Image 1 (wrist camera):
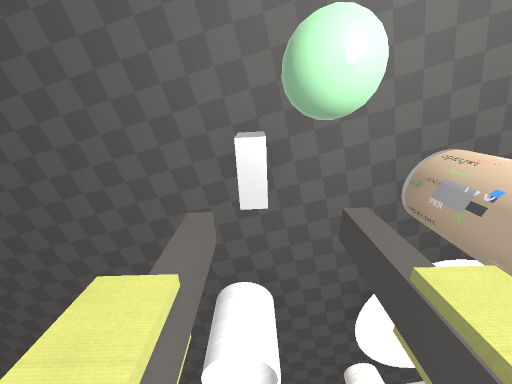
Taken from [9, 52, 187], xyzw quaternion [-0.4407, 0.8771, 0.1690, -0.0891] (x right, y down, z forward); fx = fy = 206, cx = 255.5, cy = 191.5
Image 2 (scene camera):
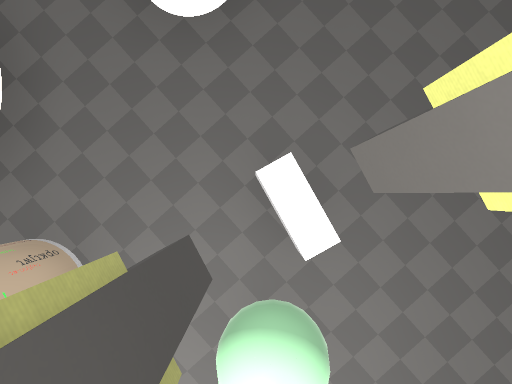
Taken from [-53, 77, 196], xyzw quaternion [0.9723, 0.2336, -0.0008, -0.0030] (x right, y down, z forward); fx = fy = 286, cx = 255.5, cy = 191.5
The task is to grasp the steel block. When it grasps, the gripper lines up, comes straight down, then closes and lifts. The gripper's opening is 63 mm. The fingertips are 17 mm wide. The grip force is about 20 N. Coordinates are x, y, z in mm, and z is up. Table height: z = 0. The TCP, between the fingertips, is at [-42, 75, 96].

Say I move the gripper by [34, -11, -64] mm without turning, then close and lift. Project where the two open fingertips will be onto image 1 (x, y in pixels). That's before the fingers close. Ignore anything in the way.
[211, 140] and [297, 138]

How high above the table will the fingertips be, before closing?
32 mm

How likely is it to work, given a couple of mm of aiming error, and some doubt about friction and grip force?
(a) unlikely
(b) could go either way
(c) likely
b

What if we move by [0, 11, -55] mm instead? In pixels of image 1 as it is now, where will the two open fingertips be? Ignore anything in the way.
[217, 195] and [299, 192]

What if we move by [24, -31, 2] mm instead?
[232, 153] and [378, 149]
